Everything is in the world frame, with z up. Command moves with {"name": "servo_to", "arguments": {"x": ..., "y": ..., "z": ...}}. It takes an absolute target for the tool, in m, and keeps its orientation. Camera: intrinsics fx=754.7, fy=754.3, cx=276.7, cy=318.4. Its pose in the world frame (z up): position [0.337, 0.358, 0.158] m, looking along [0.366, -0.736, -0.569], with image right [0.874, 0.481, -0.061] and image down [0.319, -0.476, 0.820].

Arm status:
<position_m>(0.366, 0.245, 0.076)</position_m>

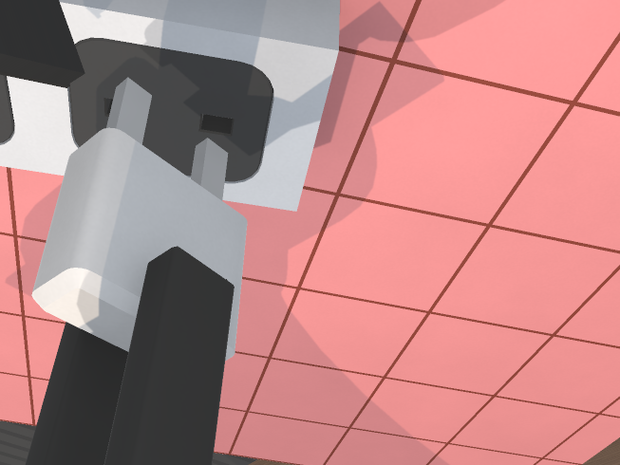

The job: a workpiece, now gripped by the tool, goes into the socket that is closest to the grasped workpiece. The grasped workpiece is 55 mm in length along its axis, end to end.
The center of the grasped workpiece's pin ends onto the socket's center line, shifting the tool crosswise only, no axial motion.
{"name": "servo_to", "arguments": {"x": 0.366, "y": 0.237, "z": 0.076}}
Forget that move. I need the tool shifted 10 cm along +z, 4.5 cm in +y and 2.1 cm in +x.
{"name": "servo_to", "arguments": {"x": 0.387, "y": 0.290, "z": 0.176}}
